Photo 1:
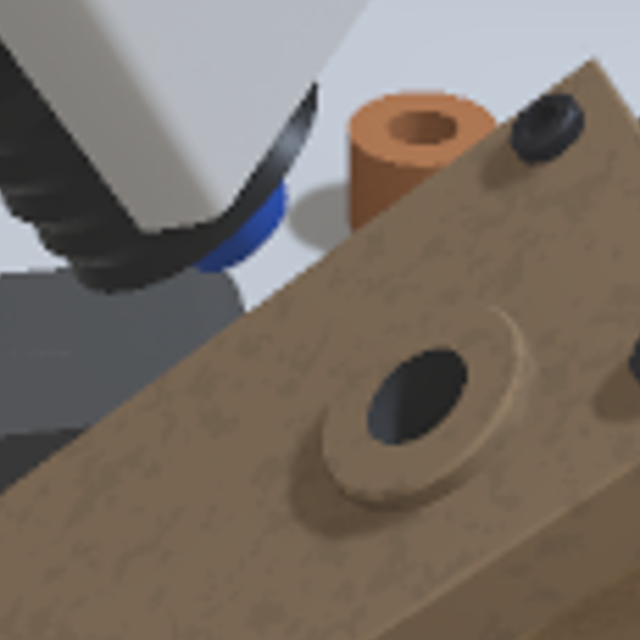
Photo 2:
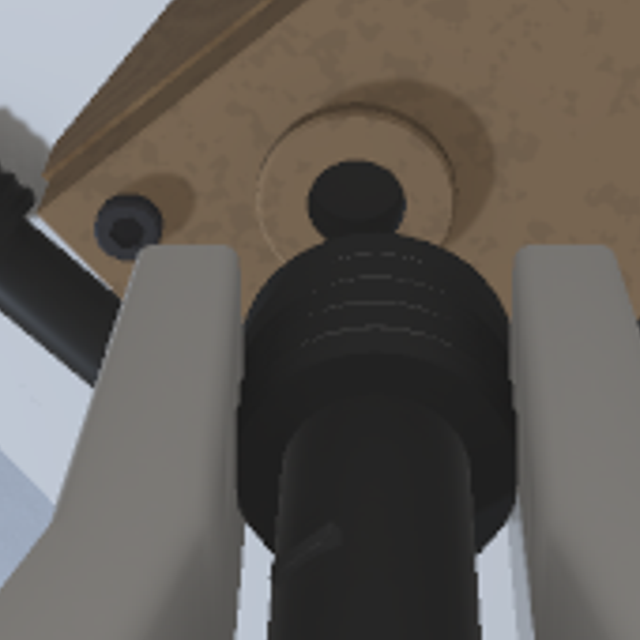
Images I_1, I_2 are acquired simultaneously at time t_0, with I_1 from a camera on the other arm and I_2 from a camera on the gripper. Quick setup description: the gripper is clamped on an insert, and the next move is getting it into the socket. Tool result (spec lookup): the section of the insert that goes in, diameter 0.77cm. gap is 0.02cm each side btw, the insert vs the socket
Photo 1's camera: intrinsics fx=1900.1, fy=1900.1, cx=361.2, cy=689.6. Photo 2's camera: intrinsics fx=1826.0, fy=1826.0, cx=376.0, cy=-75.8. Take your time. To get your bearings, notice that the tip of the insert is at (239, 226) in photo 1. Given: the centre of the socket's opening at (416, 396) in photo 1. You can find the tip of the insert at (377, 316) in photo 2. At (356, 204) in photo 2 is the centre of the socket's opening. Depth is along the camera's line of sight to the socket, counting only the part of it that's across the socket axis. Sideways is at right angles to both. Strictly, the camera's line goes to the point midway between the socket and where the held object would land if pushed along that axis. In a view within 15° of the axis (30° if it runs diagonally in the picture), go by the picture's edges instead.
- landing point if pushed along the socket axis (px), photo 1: (397, 399)

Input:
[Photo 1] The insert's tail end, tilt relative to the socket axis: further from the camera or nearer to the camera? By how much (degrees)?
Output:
0°
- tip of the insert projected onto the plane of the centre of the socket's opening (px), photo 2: (377, 203)

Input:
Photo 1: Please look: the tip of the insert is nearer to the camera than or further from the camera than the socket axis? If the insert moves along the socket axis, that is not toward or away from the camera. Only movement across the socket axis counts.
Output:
further
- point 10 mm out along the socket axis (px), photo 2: (355, 264)
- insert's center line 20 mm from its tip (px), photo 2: (375, 486)
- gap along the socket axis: 17.8 mm
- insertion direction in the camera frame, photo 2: [0.00, -0.31, 0.95]
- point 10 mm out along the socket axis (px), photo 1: (332, 302)
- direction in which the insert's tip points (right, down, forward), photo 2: [0.01, -0.32, 0.95]
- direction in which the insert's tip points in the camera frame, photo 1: [0.55, 0.51, 0.66]

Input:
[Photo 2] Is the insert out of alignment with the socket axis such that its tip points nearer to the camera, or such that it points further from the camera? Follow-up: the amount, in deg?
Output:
1° nearer
